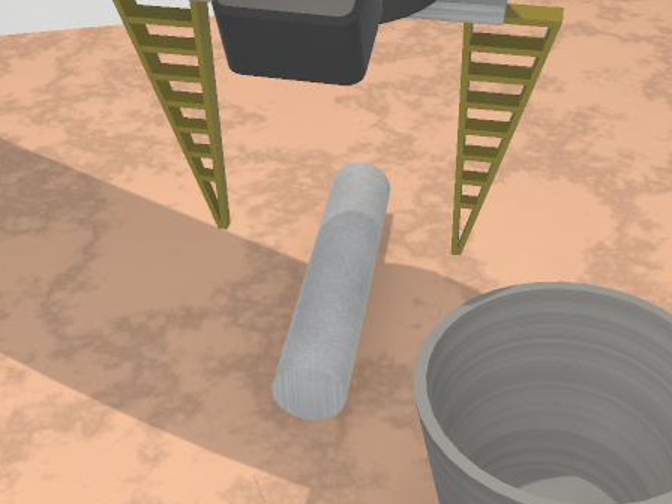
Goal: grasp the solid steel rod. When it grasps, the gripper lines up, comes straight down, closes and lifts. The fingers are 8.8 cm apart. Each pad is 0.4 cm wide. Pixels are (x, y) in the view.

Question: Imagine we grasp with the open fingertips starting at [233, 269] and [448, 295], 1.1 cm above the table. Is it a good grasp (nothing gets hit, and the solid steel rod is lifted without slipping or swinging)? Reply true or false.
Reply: true
